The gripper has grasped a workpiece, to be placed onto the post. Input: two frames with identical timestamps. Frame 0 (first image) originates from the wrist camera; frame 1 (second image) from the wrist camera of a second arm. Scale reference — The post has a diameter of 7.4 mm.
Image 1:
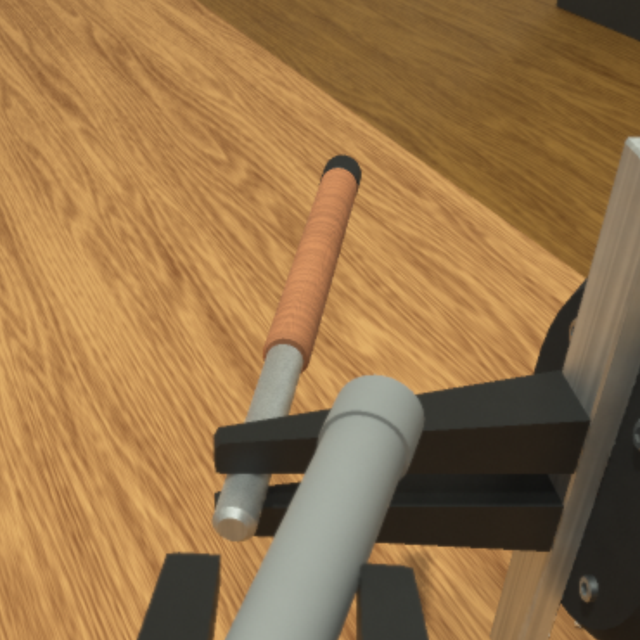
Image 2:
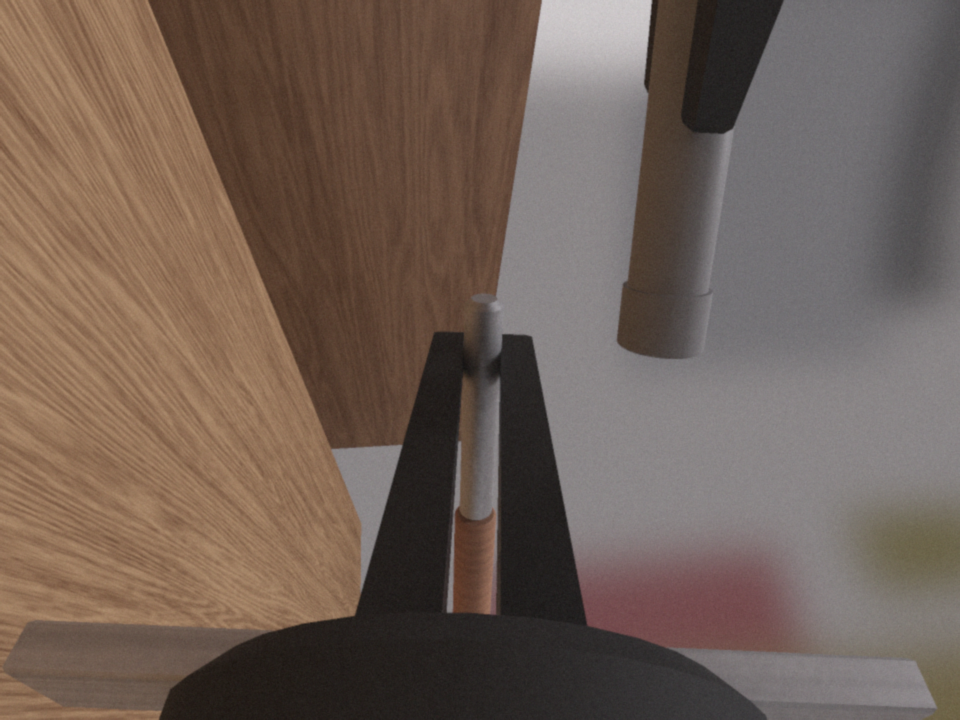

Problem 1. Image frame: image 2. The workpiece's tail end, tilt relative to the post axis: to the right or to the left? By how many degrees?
left, 2°
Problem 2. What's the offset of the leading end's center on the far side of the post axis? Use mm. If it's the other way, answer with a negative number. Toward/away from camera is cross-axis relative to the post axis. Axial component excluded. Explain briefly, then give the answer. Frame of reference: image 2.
Image 2: leading end at (659, 345), post at (484, 298)
Image 1: leading end at (379, 413), post at (232, 529)
Let g be the gap along the axis, d the offset away from image 2's camera, and s the offset to the right in image 2
s ≈ 29.9 mm
In image 2 it looks -6.1 mm out along the axis: 0.93 g + 0.36 d - 0.05 s = -6.1
In image 1 it looks 14.8 mm across the axis (right is positive): -1.0 d - 0.07 s = 14.8
Solving: g = 1.6 mm, d = -16.9 mm
=> -16.9
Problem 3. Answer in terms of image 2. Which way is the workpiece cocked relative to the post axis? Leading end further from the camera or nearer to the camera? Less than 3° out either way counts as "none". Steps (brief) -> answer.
If it were straight, the workpiece would be seen about 66° from end-on
It's seen about 73° from end-on
Its tail end leans 73 - 66 = 7° further from the camera, so its leading end points nearer to the camera
=> nearer
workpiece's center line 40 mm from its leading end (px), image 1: (295, 610)
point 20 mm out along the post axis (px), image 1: (205, 617)
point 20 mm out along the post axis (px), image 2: (489, 189)
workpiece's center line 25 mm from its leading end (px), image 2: (682, 174)
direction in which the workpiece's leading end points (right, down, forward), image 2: [-0.02, 0.94, 0.33]
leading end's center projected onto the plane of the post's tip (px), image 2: (656, 356)
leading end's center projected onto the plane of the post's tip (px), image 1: (380, 406)
